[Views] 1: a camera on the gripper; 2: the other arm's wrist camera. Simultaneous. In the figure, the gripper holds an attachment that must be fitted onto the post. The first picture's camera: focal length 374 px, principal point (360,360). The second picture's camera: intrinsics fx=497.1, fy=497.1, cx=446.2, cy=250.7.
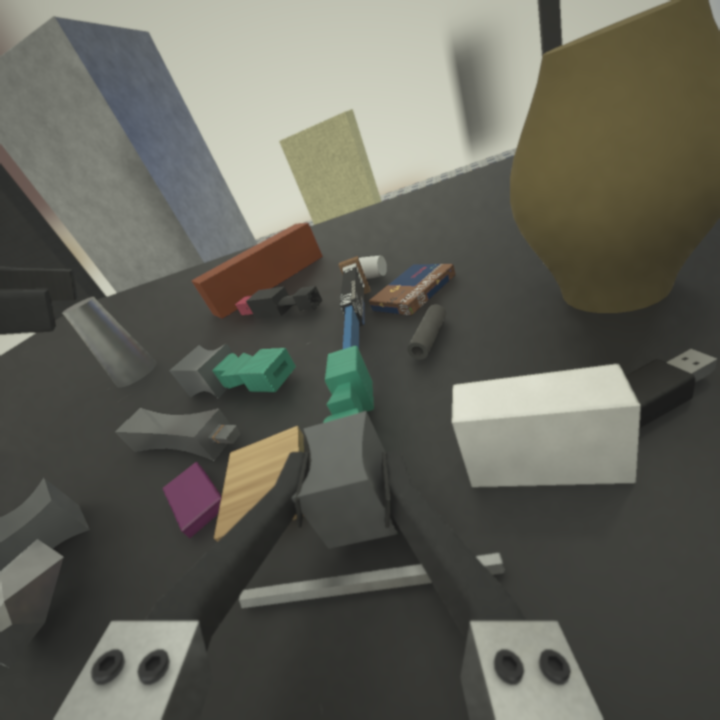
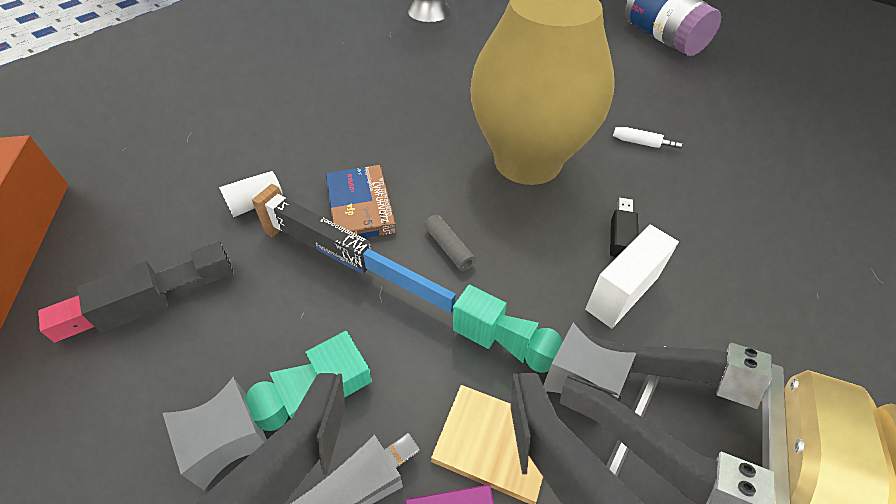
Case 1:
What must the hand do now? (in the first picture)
It's lined up and straight, so slide it straight on.
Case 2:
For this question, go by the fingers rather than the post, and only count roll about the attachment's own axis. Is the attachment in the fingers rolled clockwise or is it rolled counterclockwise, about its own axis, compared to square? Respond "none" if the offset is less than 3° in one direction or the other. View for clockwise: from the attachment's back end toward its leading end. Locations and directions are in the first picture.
Counterclockwise
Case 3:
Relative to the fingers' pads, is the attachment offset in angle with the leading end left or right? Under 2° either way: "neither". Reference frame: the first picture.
neither
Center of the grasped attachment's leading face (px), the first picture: (350,368)
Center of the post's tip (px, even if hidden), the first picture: (350,364)
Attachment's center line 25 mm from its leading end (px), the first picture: (349,401)
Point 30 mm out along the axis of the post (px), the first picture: (349,403)
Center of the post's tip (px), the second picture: (453,303)
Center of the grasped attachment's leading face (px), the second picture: (460,307)
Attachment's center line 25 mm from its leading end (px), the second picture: (506,331)
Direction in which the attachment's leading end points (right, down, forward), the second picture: [-0.85, -0.41, 0.32]
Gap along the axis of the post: 4.0 mm
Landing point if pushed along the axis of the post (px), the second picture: (453,303)
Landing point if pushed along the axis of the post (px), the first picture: (350,364)
